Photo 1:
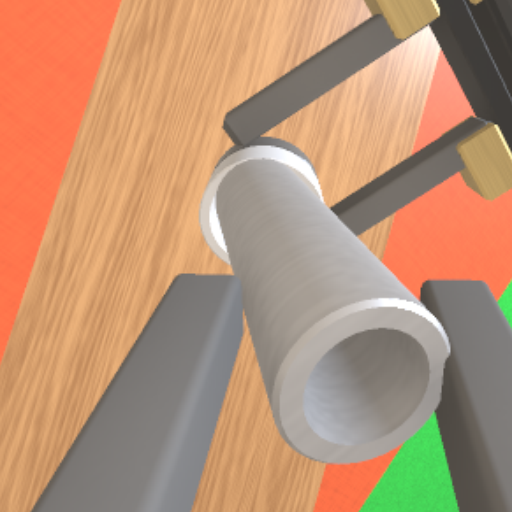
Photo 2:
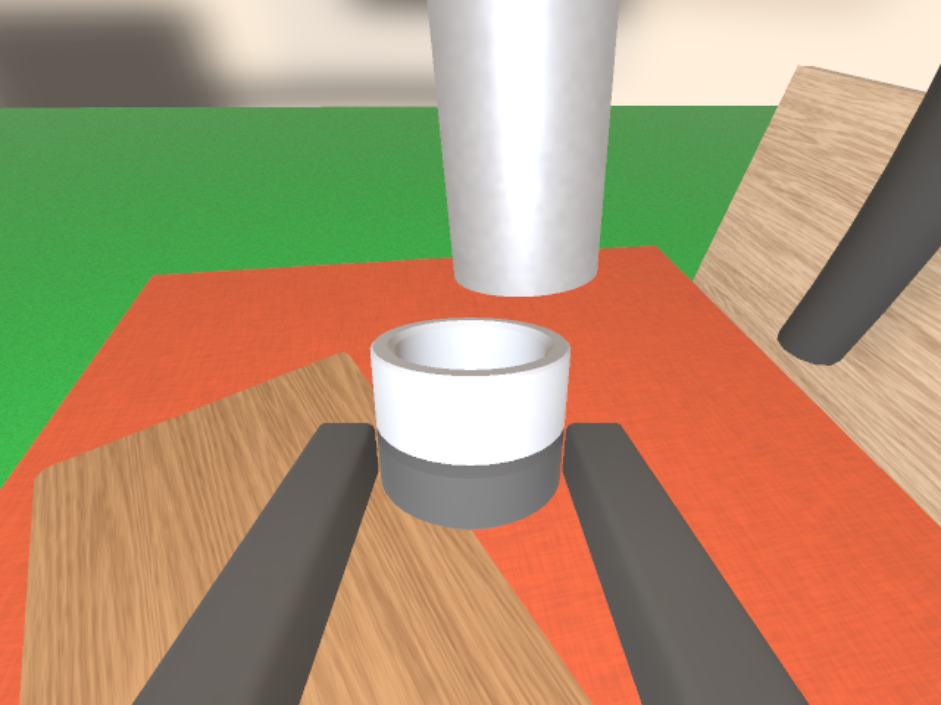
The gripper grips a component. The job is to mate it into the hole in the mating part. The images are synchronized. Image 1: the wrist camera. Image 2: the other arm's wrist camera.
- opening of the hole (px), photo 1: (263, 218)
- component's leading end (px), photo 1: (260, 201)
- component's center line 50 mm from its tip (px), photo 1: (334, 328)
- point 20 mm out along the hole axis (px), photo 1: (260, 256)
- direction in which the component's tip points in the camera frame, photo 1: [-0.31, -0.28, 0.91]
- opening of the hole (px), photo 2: (470, 340)
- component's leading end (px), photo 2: (524, 270)
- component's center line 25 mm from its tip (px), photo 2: (521, 32)
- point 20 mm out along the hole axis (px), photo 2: (470, 199)
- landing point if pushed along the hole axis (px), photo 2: (520, 349)
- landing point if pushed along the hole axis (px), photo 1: (262, 184)
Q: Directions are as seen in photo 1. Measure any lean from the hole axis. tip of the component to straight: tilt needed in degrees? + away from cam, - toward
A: -4°
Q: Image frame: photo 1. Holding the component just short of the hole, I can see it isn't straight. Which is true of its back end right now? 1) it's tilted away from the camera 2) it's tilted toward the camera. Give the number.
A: 2
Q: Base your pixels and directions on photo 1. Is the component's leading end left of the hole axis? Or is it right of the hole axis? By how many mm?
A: left, 1 mm
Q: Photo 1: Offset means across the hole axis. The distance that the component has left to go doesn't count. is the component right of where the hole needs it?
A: no
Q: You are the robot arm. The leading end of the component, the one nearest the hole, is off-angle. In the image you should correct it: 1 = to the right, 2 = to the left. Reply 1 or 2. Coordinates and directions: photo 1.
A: 1
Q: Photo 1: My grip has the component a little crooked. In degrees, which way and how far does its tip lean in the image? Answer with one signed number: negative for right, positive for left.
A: 11°
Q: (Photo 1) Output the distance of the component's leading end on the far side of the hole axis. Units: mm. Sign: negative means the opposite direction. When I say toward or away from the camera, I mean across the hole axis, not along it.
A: -8
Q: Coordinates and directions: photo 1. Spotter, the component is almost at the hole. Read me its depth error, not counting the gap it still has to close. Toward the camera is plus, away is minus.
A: +8 mm
